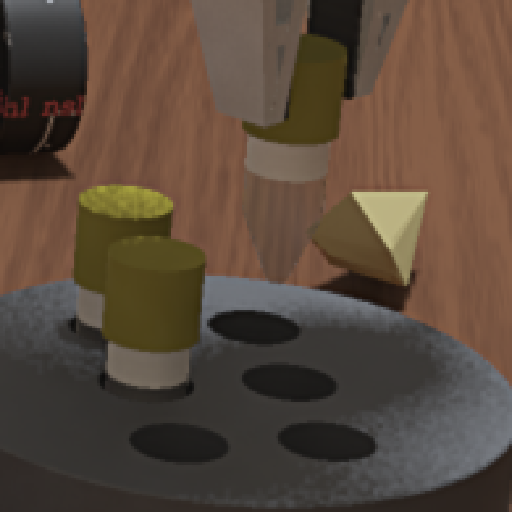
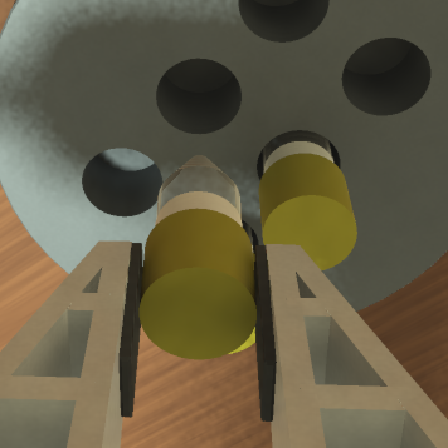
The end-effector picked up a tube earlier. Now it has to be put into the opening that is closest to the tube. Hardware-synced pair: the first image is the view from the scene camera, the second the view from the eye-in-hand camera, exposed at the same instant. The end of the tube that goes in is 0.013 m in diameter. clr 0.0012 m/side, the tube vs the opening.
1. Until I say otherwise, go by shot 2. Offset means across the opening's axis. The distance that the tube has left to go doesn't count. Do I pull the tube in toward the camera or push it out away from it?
Pull it in toward the camera, 4.3 mm.
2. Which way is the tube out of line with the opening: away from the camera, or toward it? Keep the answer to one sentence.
It is out of line away from the camera.
